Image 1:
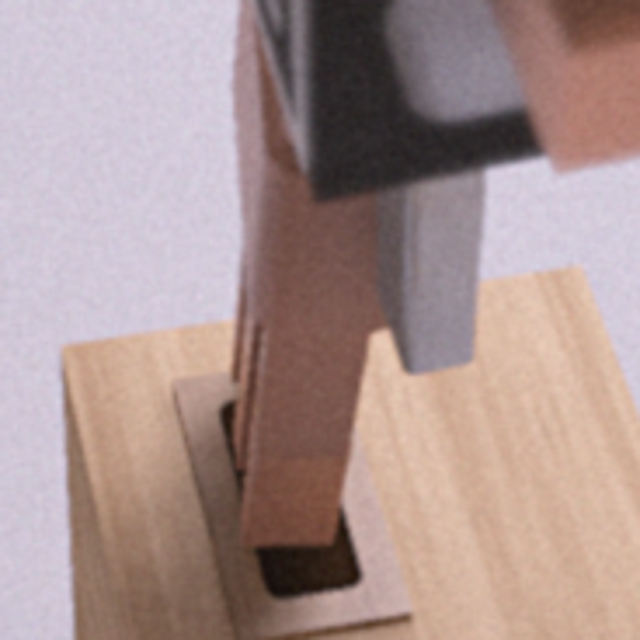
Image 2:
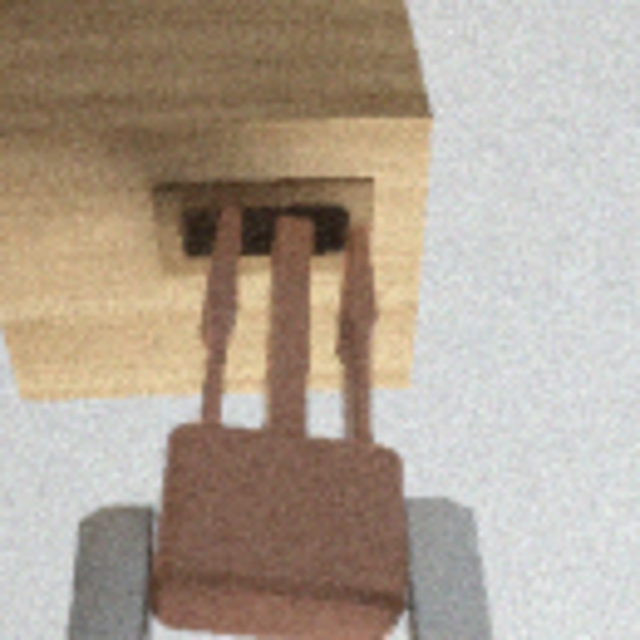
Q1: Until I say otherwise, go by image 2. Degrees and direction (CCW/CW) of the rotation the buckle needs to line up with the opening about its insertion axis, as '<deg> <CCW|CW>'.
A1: 9.1 CCW
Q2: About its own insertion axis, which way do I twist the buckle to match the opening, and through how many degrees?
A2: Counterclockwise, through 9.1 degrees.
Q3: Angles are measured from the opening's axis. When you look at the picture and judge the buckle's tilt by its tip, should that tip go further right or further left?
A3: The tip should go further left.
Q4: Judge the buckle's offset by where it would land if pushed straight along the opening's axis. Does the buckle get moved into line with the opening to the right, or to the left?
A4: left
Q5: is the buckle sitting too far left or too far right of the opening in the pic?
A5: too far right
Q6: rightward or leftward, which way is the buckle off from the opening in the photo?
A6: rightward
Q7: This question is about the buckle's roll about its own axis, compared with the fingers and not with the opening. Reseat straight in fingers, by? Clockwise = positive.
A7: -9.1°
